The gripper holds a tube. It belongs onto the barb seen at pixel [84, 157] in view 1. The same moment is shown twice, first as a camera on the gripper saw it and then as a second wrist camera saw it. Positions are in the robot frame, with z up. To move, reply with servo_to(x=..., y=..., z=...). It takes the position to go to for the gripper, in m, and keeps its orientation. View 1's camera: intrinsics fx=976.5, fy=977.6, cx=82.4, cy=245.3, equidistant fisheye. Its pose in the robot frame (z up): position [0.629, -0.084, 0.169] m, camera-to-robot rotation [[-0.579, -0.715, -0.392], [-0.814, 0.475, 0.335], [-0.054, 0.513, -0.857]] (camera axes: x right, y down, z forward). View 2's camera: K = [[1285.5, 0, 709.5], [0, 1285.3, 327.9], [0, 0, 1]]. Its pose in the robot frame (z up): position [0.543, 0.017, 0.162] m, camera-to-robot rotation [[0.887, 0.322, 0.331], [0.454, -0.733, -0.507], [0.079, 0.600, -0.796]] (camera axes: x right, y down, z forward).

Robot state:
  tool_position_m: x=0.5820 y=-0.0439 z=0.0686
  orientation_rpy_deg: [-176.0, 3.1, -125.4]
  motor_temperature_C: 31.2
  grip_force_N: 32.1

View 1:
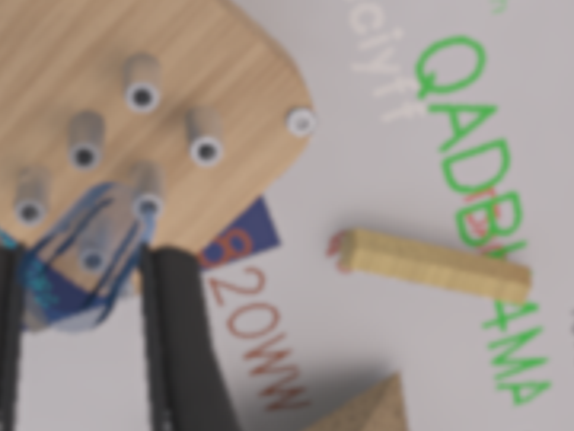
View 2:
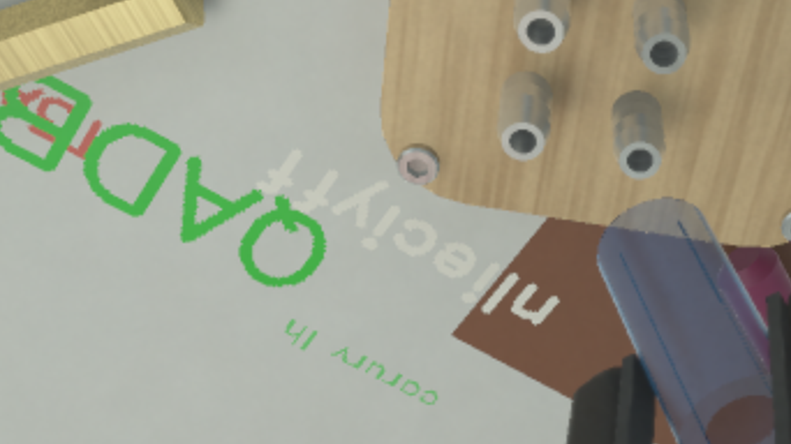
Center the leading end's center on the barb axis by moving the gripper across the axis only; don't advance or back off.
servo_to(x=0.5815, y=-0.0368, z=0.0686)
